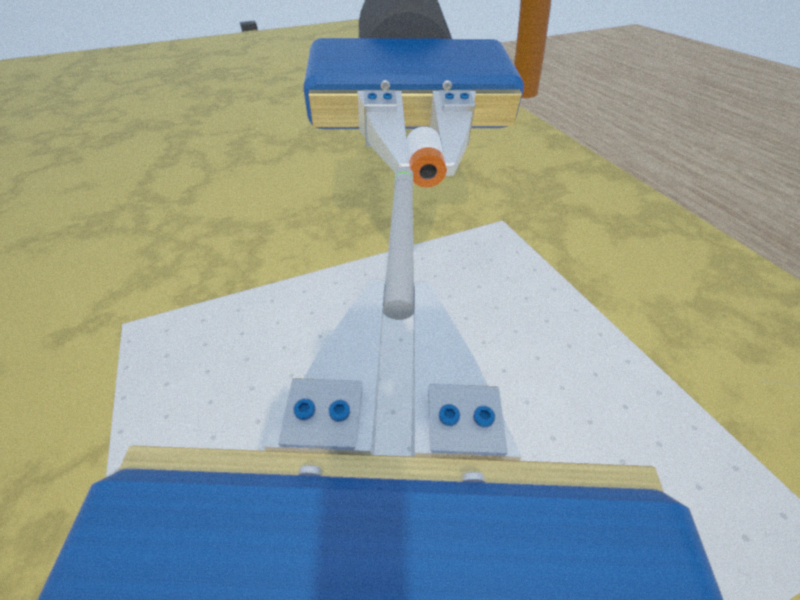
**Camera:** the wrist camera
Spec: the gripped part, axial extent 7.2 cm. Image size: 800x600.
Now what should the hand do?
Swing the gripped part's rear end 5° right, pivoting on its tip. Move the gripped part 10.6 mm right and 12.6 mm away from the camera. Then slide it straight in.
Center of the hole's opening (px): (428, 171)
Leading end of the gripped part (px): (404, 174)
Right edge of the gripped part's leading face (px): (412, 173)
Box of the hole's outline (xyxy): [419, 164, 436, 179]
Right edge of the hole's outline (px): (436, 170)
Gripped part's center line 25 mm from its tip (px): (402, 212)
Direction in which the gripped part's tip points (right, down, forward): [0.03, -0.77, 0.64]
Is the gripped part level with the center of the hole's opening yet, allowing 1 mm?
No
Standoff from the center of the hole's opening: 17.0 mm
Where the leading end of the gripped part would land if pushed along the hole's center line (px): (401, 151)
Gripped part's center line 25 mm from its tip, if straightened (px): (408, 212)
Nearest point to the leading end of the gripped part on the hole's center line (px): (432, 194)
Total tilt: 5°
